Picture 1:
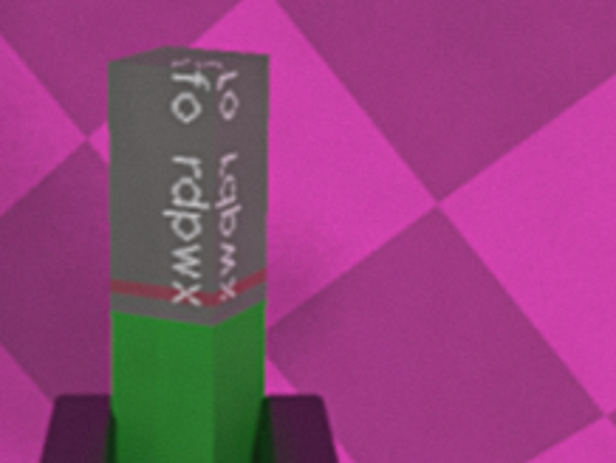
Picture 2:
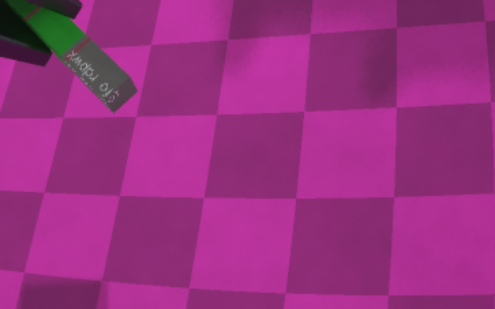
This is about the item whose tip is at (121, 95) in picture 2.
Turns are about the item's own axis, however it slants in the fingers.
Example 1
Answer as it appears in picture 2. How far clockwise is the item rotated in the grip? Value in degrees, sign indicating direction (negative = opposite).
28
